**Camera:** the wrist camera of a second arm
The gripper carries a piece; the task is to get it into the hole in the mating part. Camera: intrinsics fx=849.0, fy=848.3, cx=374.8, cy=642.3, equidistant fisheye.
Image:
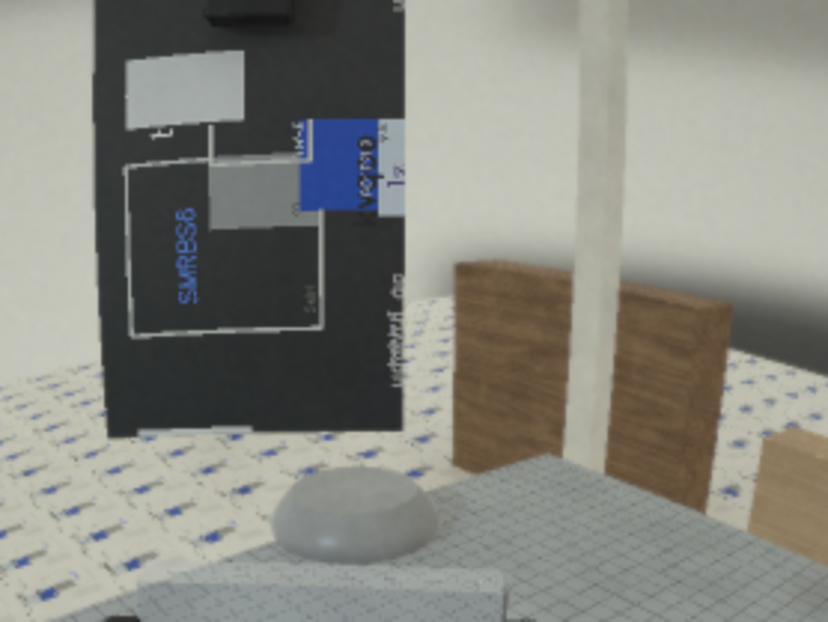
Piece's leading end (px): [252, 433]
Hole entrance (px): [319, 574]
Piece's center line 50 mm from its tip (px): [245, 155]
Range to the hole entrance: 14.7 cm
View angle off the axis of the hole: 70 degrees
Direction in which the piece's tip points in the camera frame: [0.00, 0.91, 0.42]
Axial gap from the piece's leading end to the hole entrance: 22.7 mm
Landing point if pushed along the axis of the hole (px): [257, 552]
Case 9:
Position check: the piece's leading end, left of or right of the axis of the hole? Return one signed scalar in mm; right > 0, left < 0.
-11.0
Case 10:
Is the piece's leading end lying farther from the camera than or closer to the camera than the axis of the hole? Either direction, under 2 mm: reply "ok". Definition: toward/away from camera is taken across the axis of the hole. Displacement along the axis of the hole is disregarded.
Farther
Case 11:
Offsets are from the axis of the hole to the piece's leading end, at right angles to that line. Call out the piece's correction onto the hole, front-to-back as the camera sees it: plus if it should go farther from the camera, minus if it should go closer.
-13.7 mm
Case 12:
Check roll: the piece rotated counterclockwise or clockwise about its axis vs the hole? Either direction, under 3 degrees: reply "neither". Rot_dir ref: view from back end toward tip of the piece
Counterclockwise
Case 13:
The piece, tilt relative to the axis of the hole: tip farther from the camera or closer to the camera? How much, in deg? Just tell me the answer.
0 degrees
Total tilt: 0 degrees
